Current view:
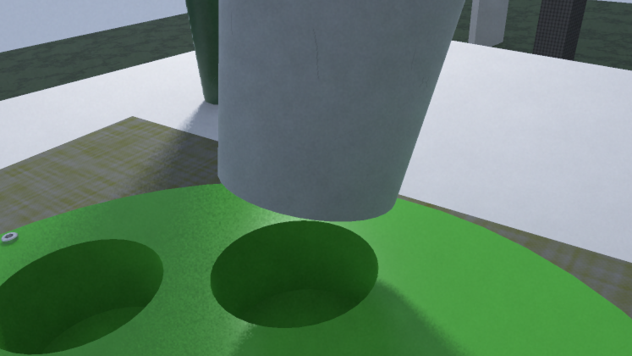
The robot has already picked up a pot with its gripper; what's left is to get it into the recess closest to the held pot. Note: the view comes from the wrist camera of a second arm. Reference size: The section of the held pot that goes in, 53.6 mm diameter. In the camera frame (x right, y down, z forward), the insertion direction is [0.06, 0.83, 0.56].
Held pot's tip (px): (308, 181)
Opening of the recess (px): (294, 266)
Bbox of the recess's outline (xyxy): [210, 220, 378, 328]
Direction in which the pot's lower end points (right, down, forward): [-0.17, 0.89, 0.43]
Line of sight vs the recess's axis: 52 degrees
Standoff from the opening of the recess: 0.0331 m
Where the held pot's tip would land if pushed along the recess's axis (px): (315, 267)

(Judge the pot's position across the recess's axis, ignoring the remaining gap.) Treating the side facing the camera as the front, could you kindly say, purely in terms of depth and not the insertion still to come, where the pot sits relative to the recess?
In front of it

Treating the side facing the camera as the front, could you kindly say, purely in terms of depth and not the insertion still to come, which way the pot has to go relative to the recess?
Toward the back

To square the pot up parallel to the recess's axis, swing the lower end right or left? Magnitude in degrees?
14 degrees right

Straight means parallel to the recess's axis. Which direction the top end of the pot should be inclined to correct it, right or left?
It should be inclined to the left.

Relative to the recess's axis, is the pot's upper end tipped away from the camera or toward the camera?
Away

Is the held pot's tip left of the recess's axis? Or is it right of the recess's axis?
Right

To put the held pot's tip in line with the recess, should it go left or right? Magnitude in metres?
0.0071 m left
